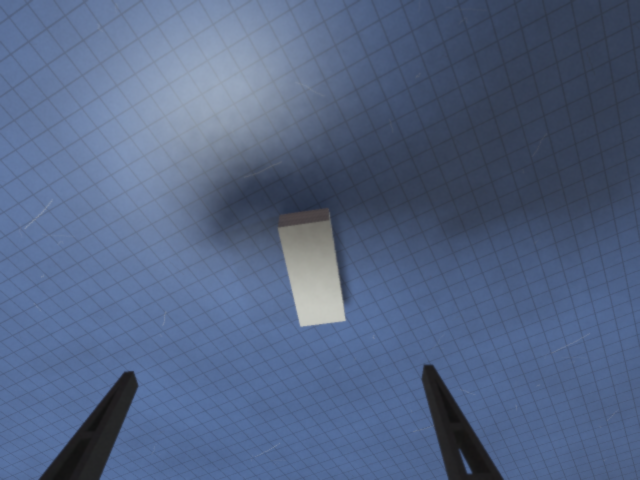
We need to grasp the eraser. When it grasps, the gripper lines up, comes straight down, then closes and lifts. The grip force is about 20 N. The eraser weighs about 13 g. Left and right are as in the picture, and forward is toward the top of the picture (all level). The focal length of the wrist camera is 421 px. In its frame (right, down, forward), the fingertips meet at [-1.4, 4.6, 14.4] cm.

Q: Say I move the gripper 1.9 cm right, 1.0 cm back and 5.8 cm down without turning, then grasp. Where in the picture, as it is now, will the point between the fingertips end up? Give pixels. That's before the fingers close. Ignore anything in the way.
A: [328, 295]

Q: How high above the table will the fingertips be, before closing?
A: 1.5 cm

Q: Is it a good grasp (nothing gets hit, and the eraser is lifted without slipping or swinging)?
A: No

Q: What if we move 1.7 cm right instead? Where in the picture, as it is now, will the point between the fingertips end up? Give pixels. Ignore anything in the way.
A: [330, 374]

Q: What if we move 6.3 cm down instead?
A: [288, 272]

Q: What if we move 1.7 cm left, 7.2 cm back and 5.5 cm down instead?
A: [260, 391]

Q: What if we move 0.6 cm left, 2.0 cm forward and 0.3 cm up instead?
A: [256, 338]
